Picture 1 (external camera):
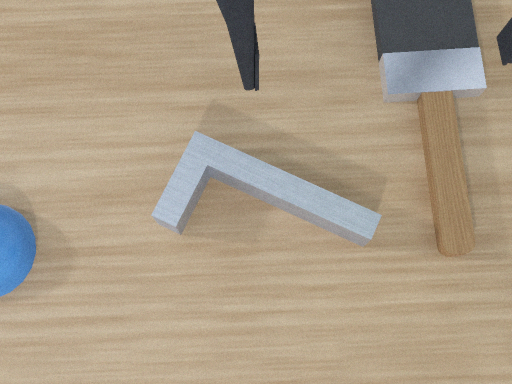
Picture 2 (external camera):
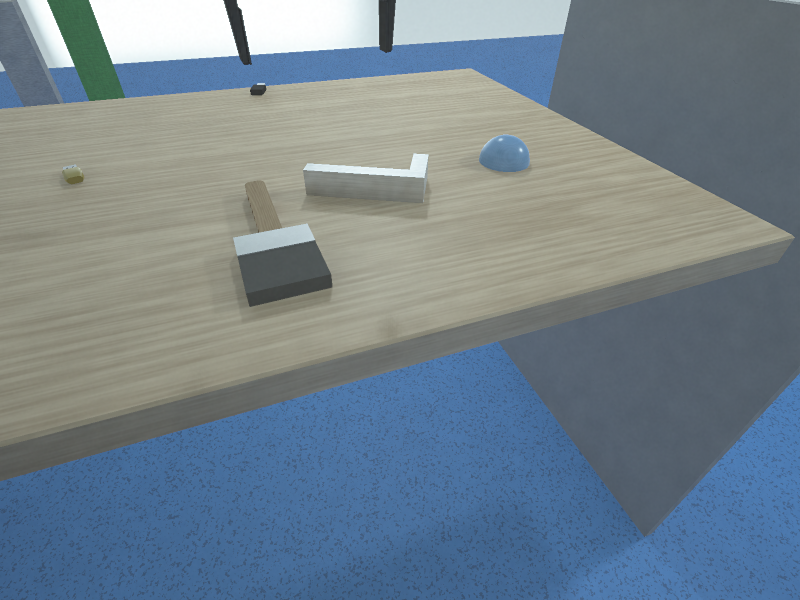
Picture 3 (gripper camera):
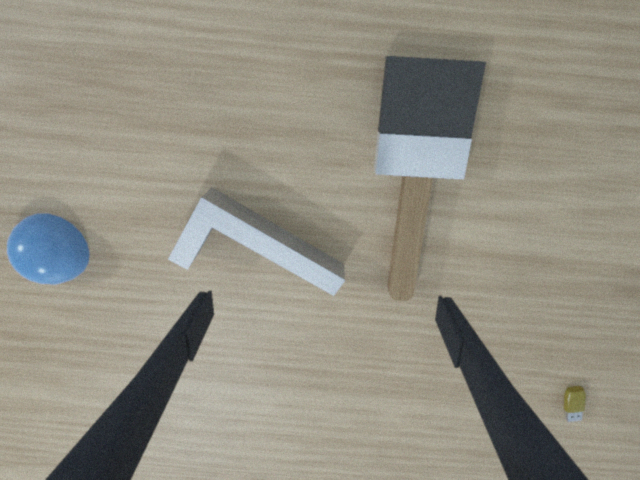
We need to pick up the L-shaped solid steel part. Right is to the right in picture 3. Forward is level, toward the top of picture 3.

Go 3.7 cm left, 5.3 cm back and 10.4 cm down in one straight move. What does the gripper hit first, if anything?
Nothing
